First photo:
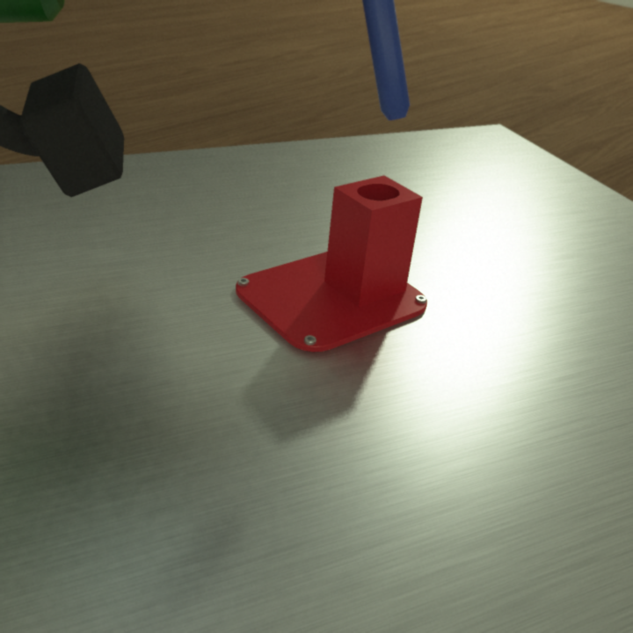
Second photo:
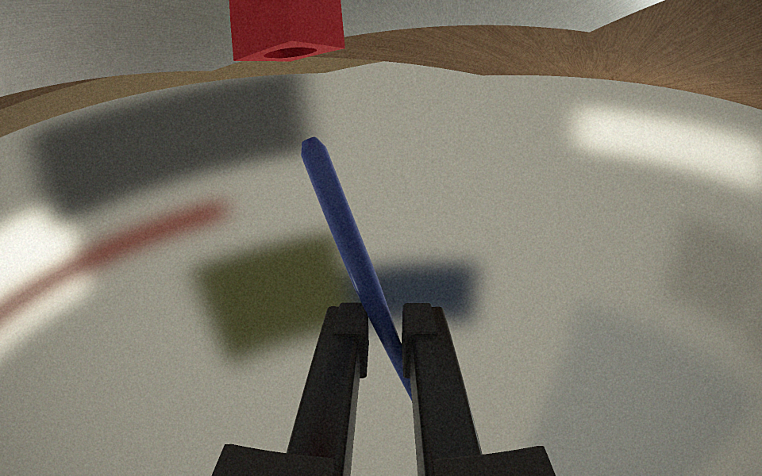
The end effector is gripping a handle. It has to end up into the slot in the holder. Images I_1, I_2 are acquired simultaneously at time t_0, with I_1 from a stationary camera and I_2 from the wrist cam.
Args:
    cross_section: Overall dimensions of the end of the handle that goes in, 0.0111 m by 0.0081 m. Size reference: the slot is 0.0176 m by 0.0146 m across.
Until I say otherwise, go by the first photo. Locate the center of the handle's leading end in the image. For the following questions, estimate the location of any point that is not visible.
(397, 118)

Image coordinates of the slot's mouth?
(378, 191)

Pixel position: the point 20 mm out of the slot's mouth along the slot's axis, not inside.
(385, 143)

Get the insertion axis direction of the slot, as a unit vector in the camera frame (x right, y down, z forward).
[-0.08, 0.83, 0.56]

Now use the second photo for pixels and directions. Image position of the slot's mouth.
(290, 52)

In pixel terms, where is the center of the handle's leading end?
(309, 140)

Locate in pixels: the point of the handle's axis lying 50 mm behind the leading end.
(365, 280)

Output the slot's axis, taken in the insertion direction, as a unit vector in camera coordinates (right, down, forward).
[-0.08, -0.91, -0.40]

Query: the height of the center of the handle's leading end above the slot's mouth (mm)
29.1 mm

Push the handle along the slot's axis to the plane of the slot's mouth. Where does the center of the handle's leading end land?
(299, 53)

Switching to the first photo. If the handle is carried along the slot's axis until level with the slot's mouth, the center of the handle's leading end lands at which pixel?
(386, 189)

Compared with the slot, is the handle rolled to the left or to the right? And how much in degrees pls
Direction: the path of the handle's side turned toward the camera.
left, 26°

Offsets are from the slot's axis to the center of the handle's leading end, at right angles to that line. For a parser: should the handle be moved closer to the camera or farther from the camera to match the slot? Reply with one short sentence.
It should be moved closer to the camera.

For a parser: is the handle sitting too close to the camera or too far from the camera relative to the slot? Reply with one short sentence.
It is too far from the camera.

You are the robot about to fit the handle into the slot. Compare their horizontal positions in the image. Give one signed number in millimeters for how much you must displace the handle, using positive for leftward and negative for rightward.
+3.0 mm

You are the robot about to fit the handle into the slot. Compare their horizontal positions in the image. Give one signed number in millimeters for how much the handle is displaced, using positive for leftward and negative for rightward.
-3.0 mm

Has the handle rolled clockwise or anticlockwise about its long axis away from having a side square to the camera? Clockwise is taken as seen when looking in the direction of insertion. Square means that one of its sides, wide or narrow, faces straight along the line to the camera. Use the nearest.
anticlockwise

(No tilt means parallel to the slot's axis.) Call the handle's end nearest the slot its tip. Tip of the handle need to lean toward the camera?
No

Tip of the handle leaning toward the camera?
Yes

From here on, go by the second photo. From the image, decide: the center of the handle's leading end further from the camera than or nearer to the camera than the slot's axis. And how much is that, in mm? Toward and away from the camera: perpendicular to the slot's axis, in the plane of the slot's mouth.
further, 3.3 mm

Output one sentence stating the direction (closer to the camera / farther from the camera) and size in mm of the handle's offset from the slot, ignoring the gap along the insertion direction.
The handle is 3.3 mm farther from the camera.
